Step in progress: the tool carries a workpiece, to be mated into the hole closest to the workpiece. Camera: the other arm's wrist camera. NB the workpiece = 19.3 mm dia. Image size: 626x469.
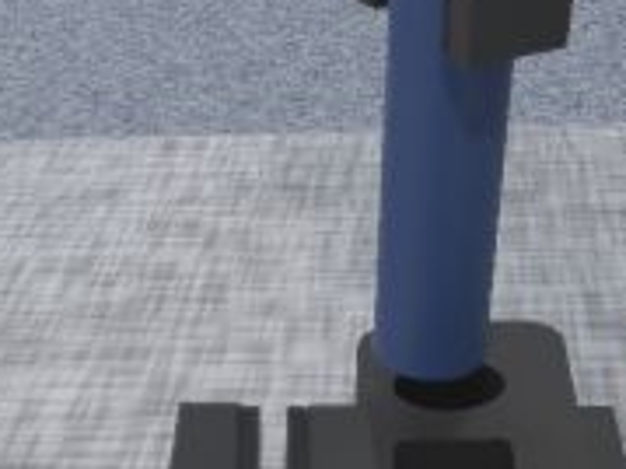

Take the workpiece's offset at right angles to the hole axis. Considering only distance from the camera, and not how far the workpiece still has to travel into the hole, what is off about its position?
It is too close to the camera
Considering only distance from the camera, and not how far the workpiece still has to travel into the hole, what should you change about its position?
Move it farther from the camera
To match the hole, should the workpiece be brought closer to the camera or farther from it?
Farther
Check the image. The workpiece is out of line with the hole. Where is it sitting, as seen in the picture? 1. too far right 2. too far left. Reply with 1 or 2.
2
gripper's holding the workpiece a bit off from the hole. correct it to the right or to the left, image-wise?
to the right
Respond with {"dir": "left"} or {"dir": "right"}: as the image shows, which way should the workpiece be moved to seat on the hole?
{"dir": "right"}
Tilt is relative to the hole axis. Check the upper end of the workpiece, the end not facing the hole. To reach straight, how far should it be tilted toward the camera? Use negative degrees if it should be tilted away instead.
-6°
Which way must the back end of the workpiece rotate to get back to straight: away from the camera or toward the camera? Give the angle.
Away from the camera, 6°
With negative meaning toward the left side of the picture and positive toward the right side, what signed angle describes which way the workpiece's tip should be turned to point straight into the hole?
+4°
